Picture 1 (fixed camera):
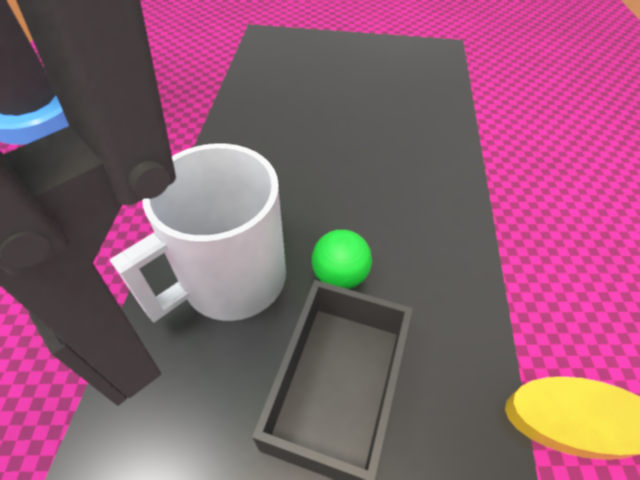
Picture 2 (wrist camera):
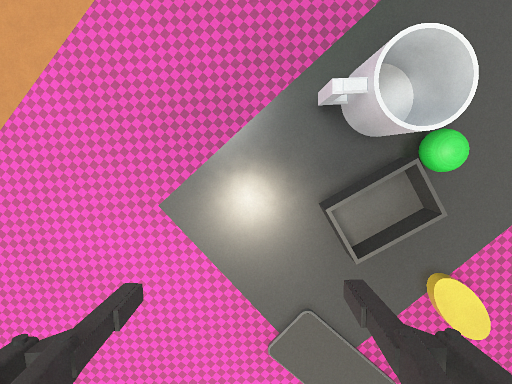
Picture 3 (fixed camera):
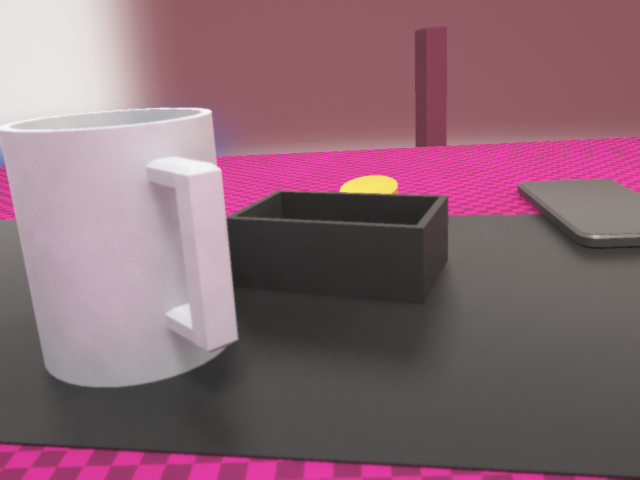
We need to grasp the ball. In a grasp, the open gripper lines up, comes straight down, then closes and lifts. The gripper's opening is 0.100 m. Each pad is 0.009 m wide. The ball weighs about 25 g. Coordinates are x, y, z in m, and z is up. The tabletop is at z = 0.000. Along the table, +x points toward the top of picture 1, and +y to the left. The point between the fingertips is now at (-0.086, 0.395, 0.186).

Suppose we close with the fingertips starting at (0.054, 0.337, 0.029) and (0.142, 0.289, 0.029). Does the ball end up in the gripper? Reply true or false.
false
